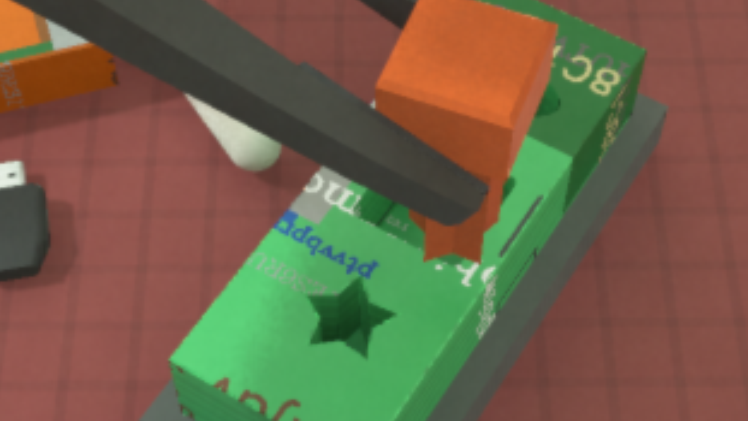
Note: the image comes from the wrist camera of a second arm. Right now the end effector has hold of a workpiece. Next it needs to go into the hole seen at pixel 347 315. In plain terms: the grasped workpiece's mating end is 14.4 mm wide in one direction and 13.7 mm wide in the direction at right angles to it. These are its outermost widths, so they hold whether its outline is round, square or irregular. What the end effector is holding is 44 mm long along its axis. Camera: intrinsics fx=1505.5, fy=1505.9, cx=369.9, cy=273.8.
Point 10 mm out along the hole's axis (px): (346, 283)
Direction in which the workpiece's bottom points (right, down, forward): [0.00, 0.53, 0.85]
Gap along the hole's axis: 11.3 mm
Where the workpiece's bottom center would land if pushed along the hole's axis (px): (449, 268)
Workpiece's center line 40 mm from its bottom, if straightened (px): (466, 68)
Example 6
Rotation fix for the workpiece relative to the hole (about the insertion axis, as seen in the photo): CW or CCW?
CW
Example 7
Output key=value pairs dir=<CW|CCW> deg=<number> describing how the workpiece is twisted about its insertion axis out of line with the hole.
dir=CCW deg=11
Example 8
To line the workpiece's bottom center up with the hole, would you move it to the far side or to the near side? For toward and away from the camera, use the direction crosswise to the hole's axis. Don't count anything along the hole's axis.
Near side
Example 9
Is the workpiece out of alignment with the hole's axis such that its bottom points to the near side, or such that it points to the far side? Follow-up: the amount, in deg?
0°
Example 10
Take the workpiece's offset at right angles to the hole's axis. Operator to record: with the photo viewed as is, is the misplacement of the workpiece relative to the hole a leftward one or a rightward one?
Rightward
